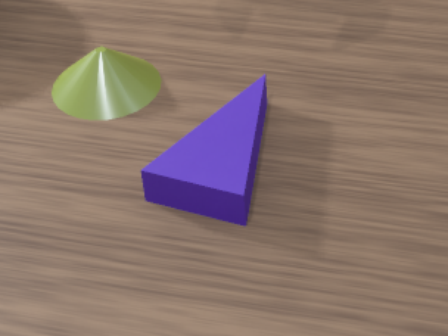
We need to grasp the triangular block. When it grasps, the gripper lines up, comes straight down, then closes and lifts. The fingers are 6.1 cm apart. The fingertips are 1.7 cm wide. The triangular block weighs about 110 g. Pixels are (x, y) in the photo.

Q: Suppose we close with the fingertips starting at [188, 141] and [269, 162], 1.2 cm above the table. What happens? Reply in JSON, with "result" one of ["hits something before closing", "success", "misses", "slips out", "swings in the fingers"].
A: {"result": "success"}
